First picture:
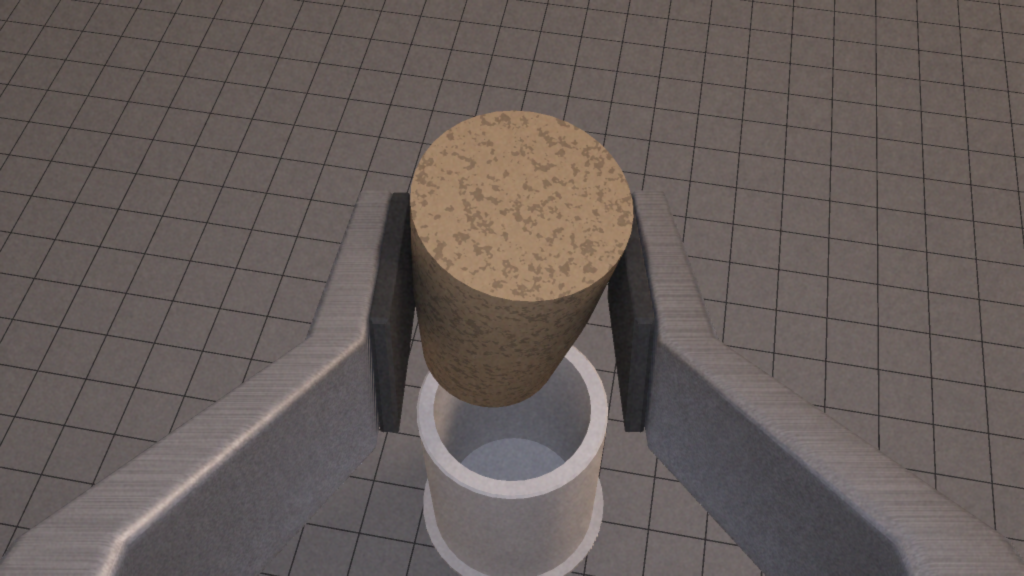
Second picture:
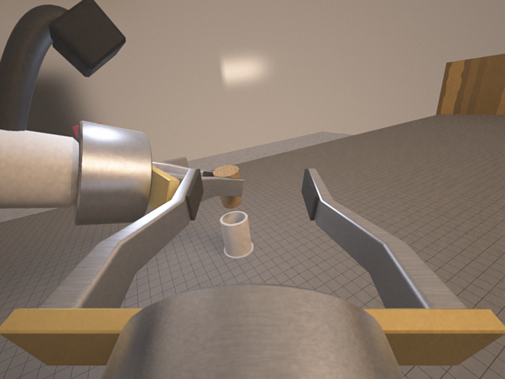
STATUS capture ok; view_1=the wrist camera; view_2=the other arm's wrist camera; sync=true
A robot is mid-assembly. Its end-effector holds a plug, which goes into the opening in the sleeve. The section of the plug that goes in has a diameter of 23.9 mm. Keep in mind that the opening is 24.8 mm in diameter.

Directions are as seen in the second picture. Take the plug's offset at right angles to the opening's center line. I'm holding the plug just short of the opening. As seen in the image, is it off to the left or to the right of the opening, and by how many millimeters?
To the right, 0.6 mm

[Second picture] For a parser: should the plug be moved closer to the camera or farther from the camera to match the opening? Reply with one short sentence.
It should be moved closer to the camera.

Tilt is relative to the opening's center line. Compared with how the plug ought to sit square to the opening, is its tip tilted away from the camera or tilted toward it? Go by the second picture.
Away from the camera

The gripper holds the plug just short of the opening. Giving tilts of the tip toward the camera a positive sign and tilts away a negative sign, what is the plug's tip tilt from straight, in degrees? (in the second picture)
-8°
